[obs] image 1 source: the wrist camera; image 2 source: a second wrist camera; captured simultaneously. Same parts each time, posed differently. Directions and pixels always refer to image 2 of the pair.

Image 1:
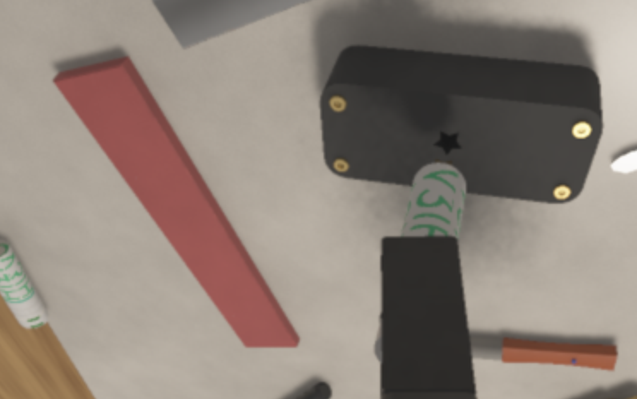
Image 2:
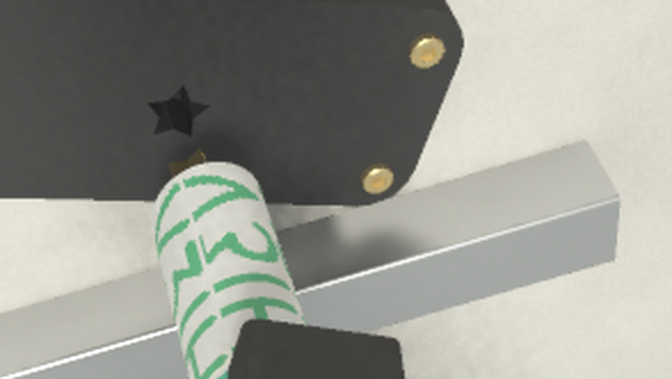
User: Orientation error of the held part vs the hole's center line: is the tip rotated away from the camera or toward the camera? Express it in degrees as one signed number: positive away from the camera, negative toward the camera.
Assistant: 0

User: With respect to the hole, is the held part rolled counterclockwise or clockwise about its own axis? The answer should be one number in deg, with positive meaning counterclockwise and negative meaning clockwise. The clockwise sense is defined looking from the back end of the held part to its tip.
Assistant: 0

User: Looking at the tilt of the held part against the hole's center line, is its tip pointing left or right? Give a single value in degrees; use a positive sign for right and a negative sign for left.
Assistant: 0

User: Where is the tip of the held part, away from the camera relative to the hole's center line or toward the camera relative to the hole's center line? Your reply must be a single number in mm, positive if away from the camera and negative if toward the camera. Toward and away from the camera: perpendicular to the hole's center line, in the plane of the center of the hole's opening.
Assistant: 0

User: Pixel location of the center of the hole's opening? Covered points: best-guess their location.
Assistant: x=177, y=113

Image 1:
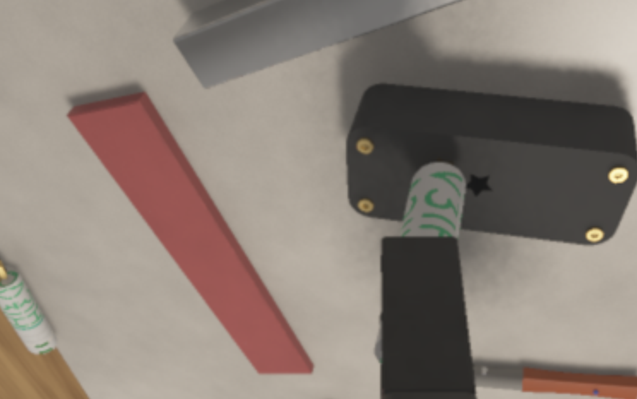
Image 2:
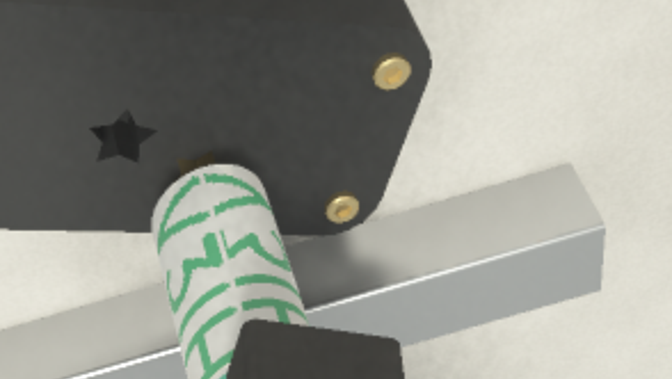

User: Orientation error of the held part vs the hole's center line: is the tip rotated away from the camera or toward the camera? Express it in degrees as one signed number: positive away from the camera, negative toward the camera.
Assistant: 0

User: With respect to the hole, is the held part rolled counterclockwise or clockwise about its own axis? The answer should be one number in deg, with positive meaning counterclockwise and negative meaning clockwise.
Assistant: -18

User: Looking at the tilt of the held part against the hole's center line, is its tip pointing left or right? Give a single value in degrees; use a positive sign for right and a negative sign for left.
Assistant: 0

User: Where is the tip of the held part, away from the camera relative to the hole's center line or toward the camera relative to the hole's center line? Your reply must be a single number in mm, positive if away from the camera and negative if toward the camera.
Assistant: 8

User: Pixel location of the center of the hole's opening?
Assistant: x=122, y=138

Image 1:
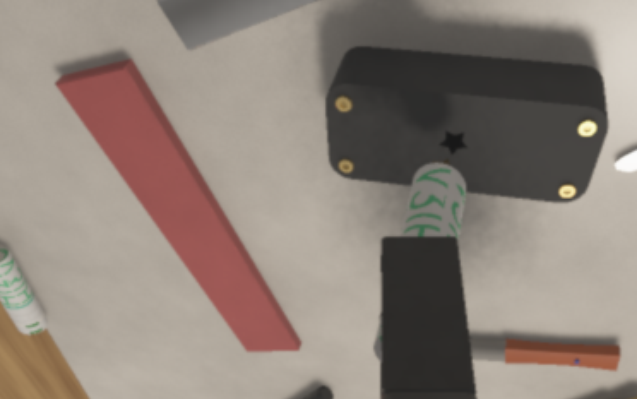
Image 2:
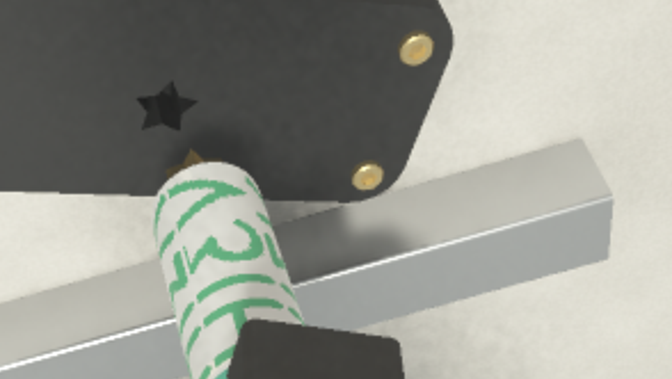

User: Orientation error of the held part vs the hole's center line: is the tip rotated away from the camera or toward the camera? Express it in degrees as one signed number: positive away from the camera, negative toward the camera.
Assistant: 0

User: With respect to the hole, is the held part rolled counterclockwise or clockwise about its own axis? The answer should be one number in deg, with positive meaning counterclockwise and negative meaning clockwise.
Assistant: 17

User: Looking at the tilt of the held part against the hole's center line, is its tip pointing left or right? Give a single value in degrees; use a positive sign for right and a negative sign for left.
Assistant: -1

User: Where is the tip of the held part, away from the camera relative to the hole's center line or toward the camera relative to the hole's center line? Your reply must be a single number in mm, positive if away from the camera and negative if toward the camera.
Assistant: 1

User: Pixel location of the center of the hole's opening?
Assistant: x=165, y=108
